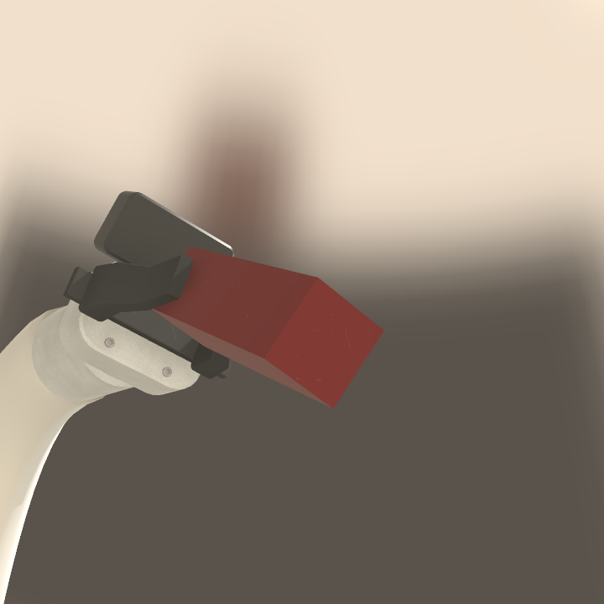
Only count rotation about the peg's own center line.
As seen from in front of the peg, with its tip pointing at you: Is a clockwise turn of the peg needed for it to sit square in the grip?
No
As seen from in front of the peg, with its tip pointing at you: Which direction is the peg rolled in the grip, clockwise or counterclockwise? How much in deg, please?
Clockwise, 7°
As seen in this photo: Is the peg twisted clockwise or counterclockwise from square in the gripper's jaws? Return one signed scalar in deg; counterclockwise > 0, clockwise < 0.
-7
